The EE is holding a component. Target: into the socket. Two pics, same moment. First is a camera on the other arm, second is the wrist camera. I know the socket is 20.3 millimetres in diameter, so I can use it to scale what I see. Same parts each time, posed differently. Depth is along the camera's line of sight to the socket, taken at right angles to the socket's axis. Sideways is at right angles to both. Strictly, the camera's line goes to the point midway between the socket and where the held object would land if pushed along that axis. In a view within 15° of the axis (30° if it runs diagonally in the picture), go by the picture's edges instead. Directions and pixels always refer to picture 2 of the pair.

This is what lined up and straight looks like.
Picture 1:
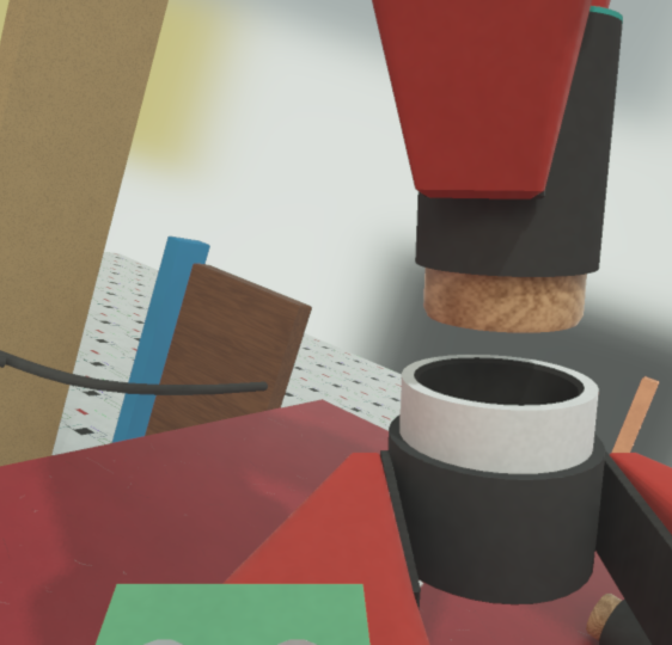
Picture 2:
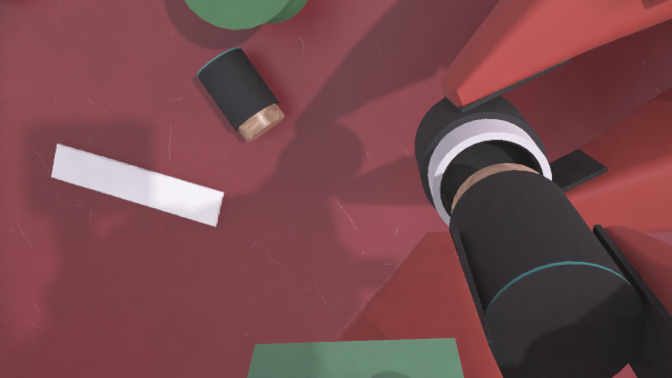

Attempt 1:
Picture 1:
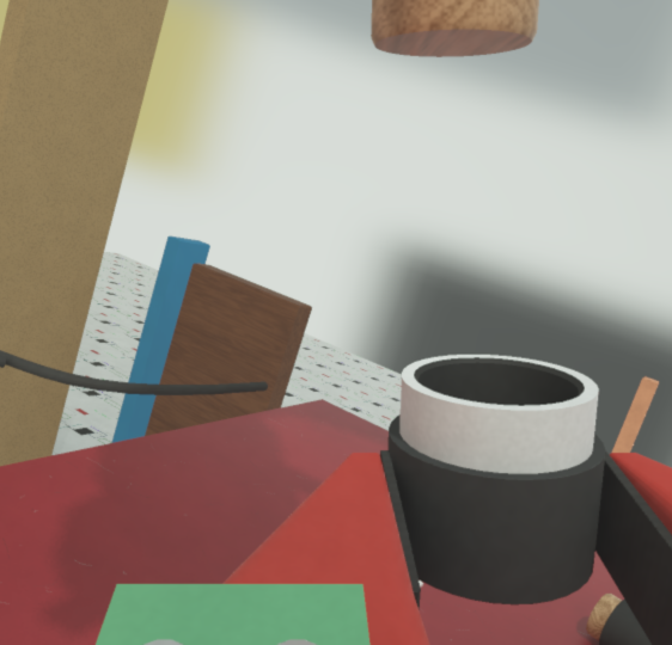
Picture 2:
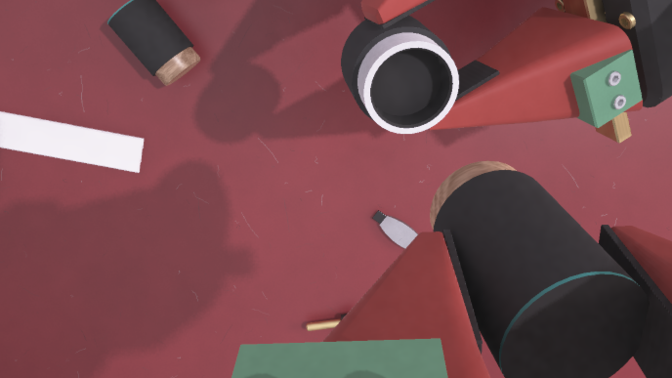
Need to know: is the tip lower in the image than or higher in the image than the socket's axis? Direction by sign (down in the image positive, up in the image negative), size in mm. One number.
+7.8
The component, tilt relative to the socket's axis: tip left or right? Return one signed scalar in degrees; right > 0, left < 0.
0
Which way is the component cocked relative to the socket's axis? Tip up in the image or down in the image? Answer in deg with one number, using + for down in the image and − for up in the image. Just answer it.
0
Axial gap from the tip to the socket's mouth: 41.9 mm
